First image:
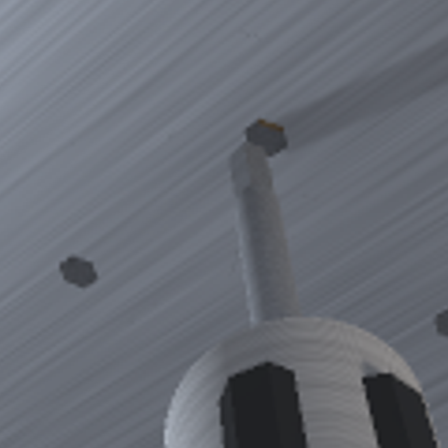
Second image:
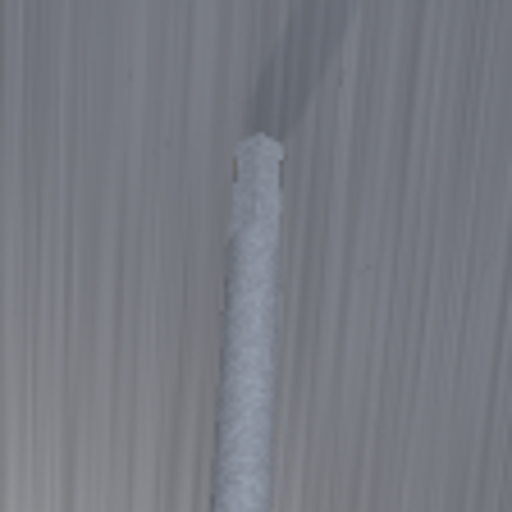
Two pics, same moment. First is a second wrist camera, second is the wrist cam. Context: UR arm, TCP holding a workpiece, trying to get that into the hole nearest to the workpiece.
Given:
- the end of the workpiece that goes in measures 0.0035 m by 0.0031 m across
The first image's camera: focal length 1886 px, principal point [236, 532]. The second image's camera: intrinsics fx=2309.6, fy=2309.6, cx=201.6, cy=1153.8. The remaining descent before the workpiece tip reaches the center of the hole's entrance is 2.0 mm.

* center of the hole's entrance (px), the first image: [266, 138]
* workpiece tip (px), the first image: [249, 161]
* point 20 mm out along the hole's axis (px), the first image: [208, 289]
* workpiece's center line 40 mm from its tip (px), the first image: [286, 376]
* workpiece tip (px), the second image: [259, 154]
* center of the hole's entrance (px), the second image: [258, 171]
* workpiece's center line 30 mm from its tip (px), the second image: [243, 460]
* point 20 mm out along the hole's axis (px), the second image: [258, 241]
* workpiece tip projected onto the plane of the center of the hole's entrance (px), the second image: [259, 148]
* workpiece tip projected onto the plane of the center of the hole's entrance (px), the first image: [254, 147]

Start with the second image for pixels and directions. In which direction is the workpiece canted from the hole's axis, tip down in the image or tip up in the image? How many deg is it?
up, 23°

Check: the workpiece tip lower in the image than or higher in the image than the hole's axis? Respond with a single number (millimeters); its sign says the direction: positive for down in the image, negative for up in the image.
-1

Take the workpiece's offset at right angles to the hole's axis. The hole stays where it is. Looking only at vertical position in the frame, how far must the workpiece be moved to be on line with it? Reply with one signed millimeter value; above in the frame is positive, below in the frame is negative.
-1 mm

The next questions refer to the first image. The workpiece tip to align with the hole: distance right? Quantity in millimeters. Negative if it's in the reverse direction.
1

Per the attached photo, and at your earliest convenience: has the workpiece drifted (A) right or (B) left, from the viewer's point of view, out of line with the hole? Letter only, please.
B
